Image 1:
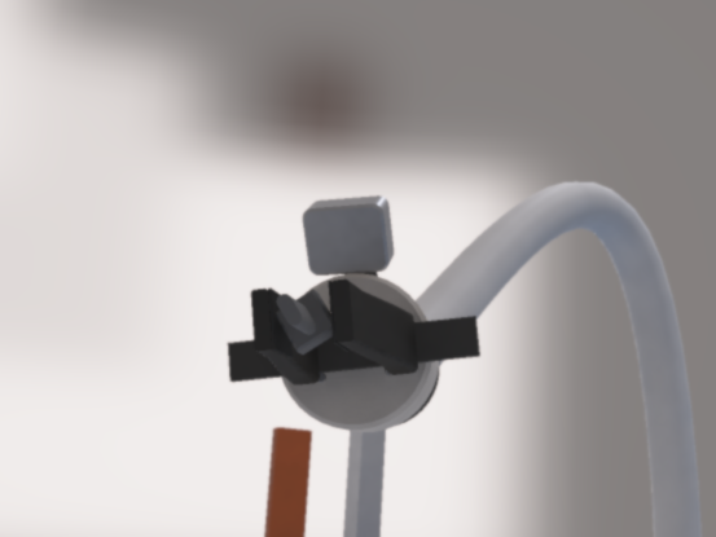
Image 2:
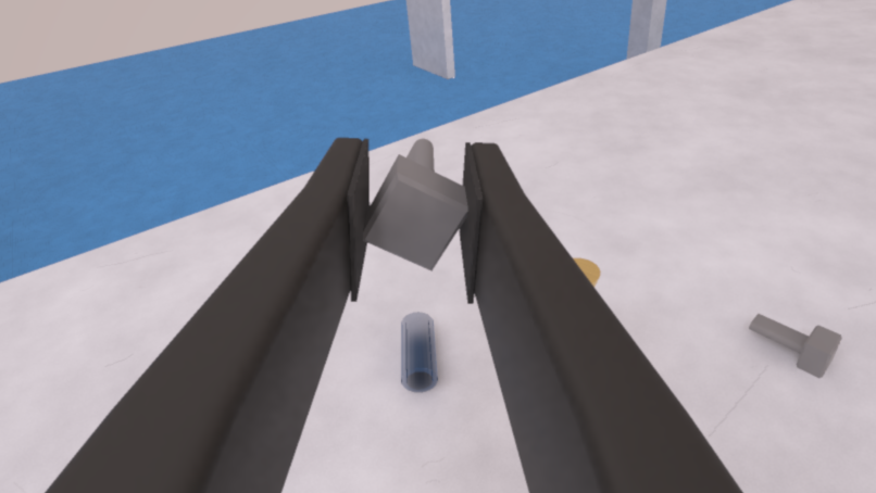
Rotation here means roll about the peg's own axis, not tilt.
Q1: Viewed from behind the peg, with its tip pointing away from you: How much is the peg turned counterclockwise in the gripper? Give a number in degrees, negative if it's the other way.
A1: -26
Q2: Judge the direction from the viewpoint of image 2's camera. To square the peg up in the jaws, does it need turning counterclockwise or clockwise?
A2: counterclockwise
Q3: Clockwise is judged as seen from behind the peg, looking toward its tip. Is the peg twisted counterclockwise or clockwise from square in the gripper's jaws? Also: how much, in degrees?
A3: 26° clockwise
